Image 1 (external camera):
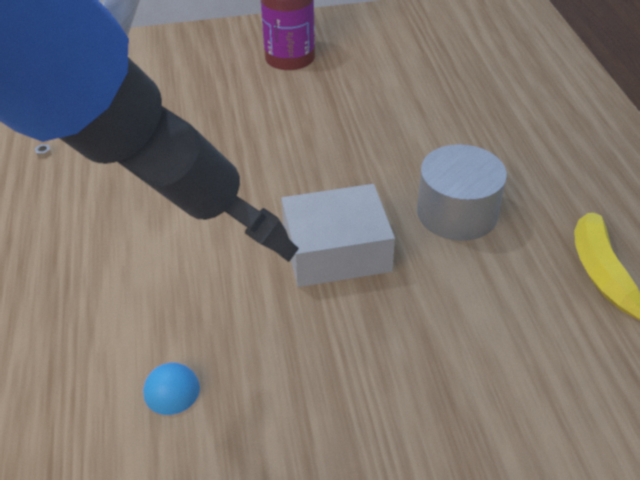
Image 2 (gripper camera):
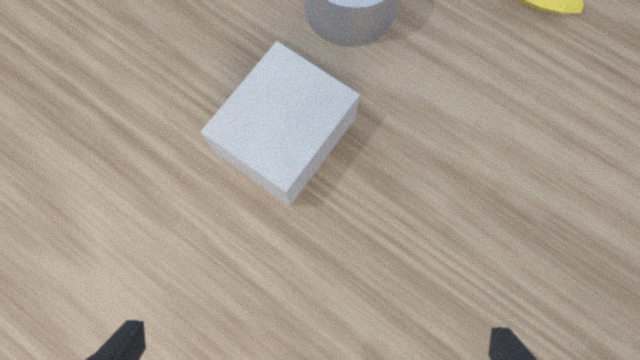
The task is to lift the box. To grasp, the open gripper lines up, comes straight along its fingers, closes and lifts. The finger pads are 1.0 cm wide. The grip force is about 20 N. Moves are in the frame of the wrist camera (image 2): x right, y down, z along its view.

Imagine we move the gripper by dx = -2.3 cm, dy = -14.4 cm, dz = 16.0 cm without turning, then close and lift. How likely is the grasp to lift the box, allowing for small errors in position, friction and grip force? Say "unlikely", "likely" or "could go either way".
unlikely
